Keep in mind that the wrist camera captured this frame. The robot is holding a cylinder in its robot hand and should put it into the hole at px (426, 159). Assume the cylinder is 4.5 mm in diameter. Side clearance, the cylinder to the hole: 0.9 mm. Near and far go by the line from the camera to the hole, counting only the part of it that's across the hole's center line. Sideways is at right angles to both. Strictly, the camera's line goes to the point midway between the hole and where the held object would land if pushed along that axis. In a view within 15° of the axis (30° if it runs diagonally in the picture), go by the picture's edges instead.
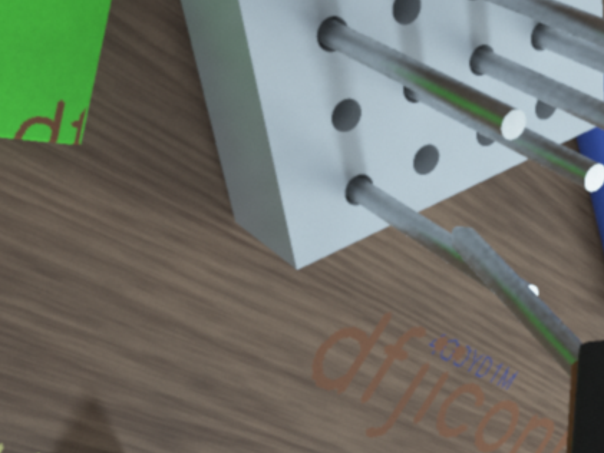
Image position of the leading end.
(456, 231)
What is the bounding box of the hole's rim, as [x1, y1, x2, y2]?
[412, 144, 439, 174]
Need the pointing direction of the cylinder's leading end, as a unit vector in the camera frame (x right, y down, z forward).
[-0.52, -0.51, 0.68]
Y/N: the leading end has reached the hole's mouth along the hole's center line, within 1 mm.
No
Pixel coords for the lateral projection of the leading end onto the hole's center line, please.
(545, 227)
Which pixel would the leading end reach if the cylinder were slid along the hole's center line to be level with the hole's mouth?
(339, 157)
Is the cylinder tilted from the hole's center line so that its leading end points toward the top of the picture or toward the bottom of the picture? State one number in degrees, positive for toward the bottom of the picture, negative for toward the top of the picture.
-10
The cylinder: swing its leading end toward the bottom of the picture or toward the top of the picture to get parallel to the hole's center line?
Down
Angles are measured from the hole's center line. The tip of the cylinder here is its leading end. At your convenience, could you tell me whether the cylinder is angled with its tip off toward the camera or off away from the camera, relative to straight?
Away
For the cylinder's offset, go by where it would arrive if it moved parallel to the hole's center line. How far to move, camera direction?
18.5 mm away from the camera.
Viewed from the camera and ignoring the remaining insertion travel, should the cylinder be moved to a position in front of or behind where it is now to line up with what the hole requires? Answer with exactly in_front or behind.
behind
